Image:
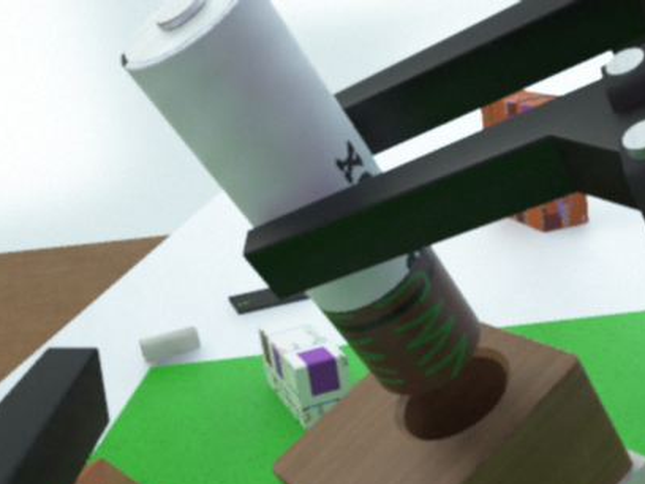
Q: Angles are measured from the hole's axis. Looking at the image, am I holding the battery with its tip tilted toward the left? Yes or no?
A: No

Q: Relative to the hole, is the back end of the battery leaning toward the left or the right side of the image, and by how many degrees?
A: Toward the left side, 3 degrees

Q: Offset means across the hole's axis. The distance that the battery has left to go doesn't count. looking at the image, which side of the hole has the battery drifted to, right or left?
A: right

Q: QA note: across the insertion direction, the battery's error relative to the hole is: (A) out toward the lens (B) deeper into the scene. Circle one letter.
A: A

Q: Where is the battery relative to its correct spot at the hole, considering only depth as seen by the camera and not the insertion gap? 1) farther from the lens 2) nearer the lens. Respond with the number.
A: 2

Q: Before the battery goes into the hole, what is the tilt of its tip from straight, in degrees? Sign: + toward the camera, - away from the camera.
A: -7°

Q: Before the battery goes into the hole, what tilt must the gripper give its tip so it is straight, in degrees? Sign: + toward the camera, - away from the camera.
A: +7°

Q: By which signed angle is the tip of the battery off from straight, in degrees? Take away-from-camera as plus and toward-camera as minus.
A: +7°
